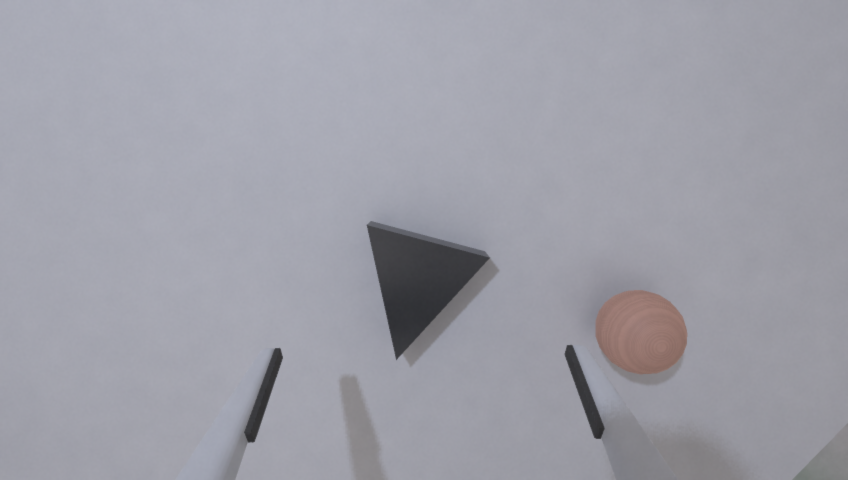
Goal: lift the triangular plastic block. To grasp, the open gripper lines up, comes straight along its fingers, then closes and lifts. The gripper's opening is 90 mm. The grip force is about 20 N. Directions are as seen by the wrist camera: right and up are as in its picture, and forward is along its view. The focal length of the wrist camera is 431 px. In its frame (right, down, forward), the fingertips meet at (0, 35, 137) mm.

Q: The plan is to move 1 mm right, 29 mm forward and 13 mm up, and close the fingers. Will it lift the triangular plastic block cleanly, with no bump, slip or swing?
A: No.

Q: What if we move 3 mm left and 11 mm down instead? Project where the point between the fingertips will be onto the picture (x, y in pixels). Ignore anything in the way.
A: (415, 384)
